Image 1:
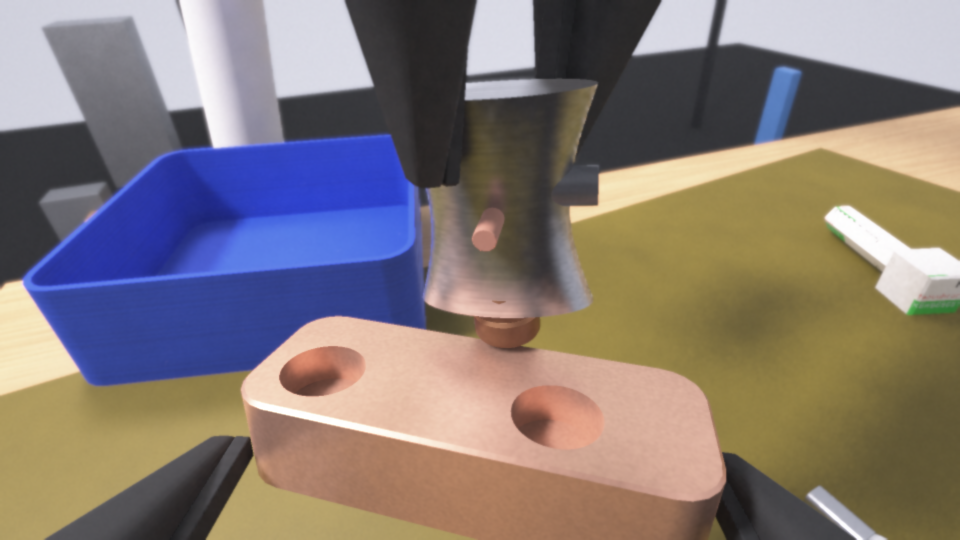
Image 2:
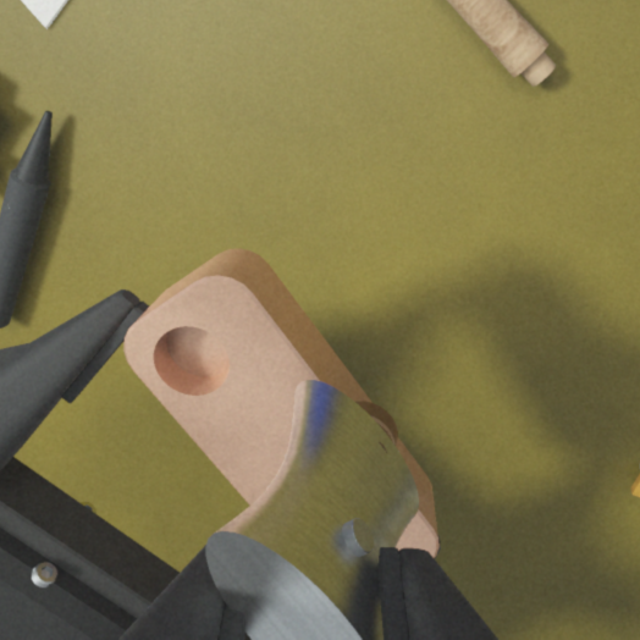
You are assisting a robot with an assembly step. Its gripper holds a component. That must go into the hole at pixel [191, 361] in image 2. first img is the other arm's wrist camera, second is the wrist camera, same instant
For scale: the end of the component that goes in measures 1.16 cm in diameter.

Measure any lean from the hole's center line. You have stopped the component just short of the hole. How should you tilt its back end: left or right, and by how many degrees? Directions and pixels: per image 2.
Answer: Right, 8.5°
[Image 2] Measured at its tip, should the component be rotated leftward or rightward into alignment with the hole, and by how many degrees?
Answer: Leftward, 8.5°
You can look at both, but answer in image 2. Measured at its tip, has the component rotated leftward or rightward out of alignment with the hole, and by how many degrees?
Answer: Rightward, 8.5°
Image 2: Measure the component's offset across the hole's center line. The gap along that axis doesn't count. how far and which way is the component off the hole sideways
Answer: 31.8 mm right
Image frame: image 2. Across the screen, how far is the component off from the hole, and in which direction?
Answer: 31.8 mm to the right
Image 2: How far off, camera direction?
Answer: 1.9 mm too far from the camera.
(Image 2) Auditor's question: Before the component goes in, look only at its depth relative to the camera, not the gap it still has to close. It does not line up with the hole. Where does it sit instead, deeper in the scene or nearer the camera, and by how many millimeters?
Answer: Deeper in the scene, 1.9 mm
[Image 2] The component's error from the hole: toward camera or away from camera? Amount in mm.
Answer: Away from camera, 1.9 mm.
